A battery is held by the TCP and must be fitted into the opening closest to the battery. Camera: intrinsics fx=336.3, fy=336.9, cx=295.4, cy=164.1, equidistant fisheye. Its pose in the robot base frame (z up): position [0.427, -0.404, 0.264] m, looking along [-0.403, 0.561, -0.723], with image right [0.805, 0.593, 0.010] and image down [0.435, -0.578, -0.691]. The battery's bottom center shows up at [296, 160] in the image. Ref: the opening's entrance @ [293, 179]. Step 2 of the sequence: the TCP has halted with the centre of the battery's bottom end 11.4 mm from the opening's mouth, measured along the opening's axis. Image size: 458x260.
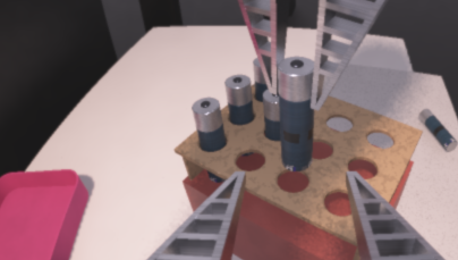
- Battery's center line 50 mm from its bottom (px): [296, 91]
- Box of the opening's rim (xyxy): [276, 167, 309, 191]
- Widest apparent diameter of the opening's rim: 32 px
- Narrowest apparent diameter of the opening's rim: 24 px
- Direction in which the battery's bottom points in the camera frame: [0.00, 0.68, 0.73]
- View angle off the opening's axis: 41.2°
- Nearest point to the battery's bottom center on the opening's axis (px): [293, 166]
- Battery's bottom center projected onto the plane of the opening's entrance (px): [296, 173]
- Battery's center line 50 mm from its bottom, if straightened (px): [298, 90]
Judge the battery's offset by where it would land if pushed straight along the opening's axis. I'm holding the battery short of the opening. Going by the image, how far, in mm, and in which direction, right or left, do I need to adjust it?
2.1 mm, left
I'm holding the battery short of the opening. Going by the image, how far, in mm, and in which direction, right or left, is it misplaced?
2.1 mm, right
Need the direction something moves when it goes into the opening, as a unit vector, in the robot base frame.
[0.00, 0.00, -1.00]
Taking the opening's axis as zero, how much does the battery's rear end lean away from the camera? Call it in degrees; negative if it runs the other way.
-0.9
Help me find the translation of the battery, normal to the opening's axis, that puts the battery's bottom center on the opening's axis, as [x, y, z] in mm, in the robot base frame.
[1.1, -5.0, 0.0]
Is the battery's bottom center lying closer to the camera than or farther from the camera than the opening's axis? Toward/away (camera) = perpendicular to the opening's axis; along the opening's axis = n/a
Farther
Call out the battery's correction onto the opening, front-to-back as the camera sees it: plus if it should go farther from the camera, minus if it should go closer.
-4.7 mm
